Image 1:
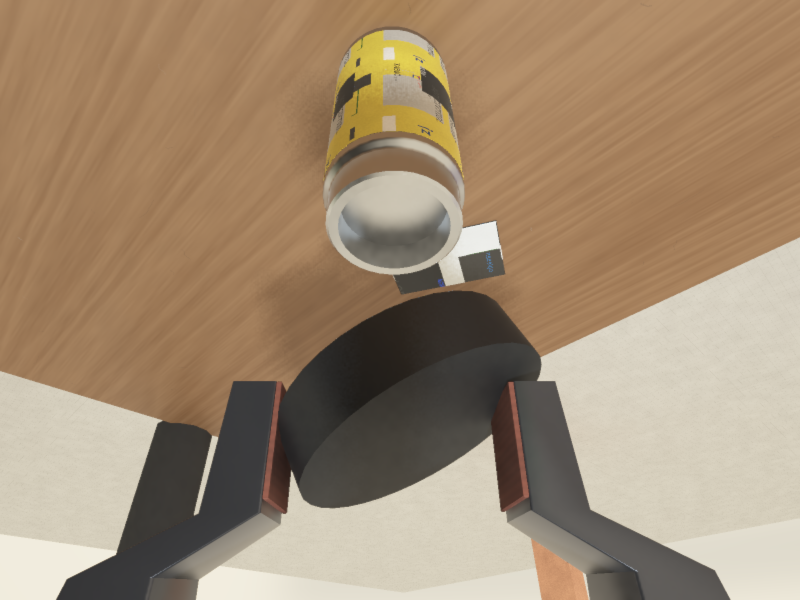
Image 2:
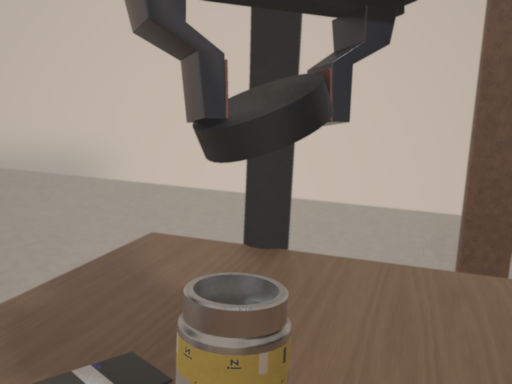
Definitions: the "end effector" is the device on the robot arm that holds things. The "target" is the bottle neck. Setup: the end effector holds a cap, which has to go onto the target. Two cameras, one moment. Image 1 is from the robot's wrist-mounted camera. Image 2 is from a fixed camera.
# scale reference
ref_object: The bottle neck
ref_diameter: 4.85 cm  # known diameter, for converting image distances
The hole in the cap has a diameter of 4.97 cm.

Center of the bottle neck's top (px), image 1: (394, 230)
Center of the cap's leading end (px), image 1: (398, 380)
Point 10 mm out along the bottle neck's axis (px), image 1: (394, 250)
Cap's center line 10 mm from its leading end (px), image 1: (420, 418)
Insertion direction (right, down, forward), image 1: [-0.02, -0.77, 0.63]
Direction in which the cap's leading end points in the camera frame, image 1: [-0.45, -0.69, 0.56]
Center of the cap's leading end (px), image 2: (268, 131)
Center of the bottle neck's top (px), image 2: (236, 288)
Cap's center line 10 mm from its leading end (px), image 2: (260, 108)
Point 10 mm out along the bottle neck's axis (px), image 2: (237, 267)
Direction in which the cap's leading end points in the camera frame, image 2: [0.34, 0.87, 0.35]
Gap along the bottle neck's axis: 74.1 mm
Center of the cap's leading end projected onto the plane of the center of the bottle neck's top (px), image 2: (259, 306)
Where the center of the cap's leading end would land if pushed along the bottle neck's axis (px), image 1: (395, 174)
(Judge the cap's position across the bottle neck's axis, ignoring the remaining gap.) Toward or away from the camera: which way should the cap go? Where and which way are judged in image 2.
Away from the camera
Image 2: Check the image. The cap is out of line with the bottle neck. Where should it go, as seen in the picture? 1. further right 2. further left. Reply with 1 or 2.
2
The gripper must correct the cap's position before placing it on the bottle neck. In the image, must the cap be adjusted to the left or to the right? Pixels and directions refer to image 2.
To the left
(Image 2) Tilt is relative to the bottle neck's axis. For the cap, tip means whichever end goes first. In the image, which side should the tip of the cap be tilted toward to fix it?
Left
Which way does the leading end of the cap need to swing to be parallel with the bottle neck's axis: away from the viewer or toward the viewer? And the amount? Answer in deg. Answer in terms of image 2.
Toward, 12.4°
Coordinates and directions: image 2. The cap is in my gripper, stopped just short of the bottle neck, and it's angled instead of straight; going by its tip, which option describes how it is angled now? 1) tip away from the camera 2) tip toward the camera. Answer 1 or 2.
1
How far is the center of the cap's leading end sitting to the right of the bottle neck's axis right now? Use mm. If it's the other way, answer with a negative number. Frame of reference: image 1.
0.5
